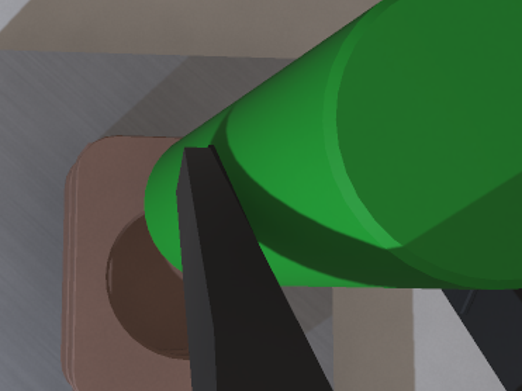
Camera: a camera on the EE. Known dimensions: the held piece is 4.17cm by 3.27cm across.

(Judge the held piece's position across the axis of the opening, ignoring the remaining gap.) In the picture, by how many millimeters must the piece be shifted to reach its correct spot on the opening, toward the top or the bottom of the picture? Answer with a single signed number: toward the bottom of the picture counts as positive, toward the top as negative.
+19 mm
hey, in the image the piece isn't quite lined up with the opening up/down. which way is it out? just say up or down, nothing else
up
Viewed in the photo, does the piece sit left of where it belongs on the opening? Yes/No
No
